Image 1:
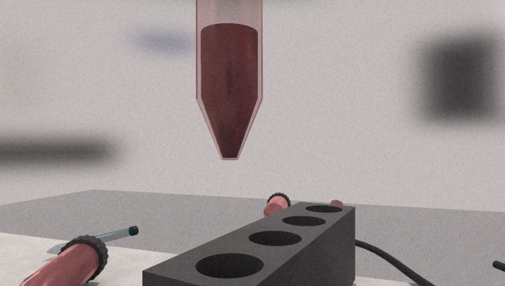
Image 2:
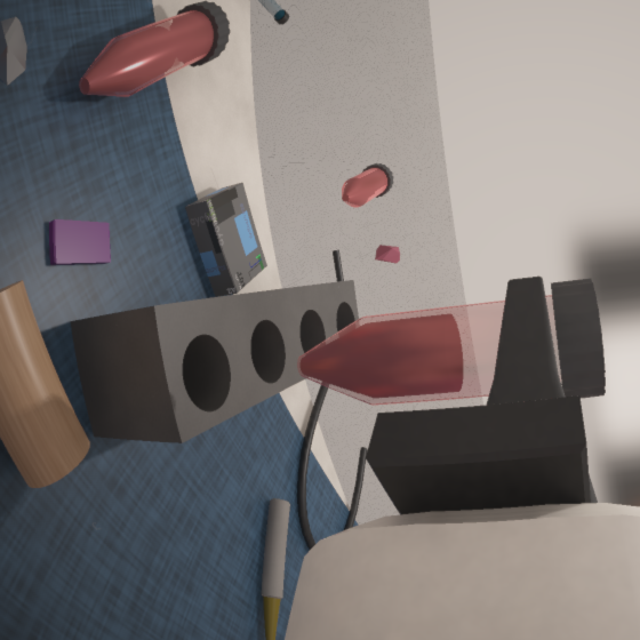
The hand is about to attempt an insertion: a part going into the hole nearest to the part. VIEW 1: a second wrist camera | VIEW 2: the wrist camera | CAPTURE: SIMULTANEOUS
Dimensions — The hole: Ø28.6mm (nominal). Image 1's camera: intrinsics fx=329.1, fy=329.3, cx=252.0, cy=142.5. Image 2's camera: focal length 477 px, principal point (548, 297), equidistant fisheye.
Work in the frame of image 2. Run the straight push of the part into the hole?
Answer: Yes. It's lined up and straight, so guide it straight in.
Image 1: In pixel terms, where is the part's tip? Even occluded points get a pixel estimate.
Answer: (229, 159)
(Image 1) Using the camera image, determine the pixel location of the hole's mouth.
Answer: (229, 264)
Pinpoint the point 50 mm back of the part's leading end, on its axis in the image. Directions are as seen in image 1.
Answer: (229, 40)
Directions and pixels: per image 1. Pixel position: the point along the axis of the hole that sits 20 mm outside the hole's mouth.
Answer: (229, 216)
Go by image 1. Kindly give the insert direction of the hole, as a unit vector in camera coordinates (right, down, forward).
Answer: [0.00, 1.00, 0.00]
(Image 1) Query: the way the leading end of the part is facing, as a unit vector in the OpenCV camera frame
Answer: [0.00, 1.00, 0.00]
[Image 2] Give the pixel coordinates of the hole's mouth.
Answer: (207, 373)
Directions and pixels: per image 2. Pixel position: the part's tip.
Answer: (302, 366)
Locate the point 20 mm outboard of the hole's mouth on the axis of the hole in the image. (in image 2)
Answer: (247, 370)
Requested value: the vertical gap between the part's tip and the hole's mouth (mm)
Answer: 44.1 mm
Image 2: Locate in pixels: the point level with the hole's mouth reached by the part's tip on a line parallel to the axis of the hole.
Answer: (207, 373)
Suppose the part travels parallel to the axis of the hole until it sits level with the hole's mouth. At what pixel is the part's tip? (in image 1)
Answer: (229, 264)
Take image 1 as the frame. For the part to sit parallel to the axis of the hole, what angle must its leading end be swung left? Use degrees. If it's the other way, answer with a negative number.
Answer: 0.1
